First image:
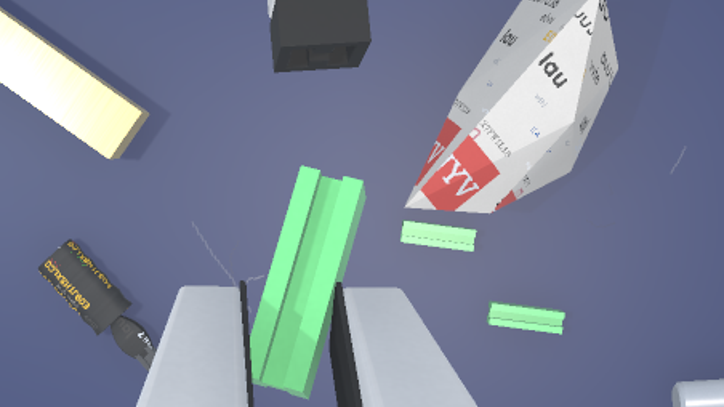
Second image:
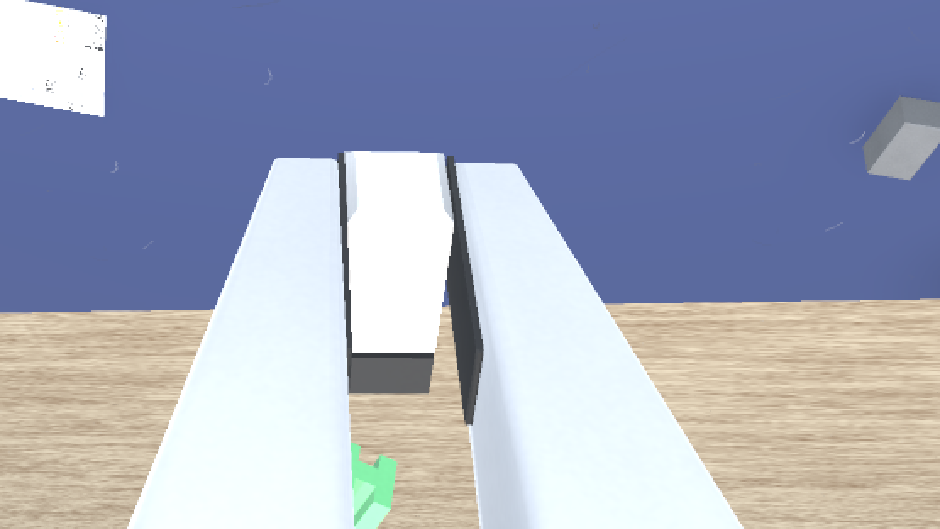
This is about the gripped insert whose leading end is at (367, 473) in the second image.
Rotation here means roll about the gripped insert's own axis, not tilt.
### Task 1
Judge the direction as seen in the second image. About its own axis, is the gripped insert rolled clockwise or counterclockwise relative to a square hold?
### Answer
Clockwise
